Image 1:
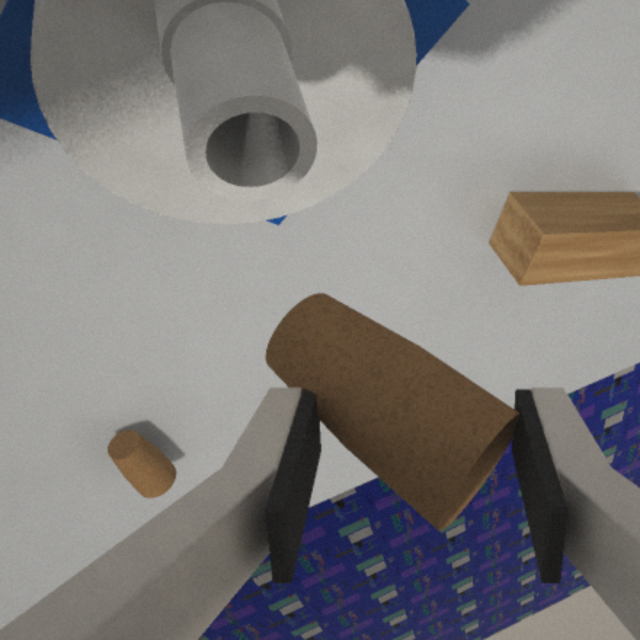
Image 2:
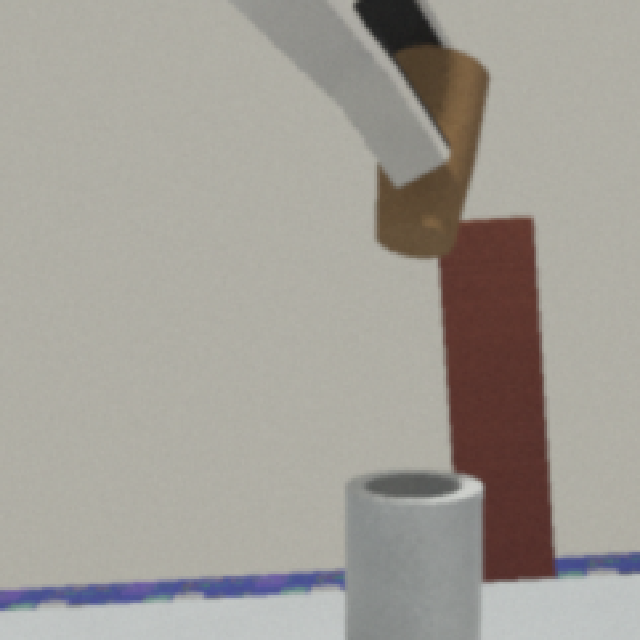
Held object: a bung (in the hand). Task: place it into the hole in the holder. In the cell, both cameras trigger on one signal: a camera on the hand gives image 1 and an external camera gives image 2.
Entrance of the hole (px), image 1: [253, 151]
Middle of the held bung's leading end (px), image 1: [300, 331]
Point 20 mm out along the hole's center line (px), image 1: [270, 215]
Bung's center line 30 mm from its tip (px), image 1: [442, 441]
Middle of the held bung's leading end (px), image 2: [414, 241]
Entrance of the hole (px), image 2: [413, 485]
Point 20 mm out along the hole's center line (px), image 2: [413, 386]
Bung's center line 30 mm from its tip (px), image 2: [434, 105]
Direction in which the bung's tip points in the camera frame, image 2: [-0.12, 0.93, -0.35]
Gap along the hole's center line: 4.84 cm
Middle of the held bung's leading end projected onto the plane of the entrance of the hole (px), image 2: [413, 485]
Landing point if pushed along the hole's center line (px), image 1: [254, 151]

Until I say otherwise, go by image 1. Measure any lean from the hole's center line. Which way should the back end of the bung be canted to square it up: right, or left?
It should be canted left.

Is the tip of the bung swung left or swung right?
It's swung left.

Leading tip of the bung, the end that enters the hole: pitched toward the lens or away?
Toward the lens

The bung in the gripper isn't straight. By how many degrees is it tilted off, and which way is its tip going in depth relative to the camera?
3.9°, tip toward the camera
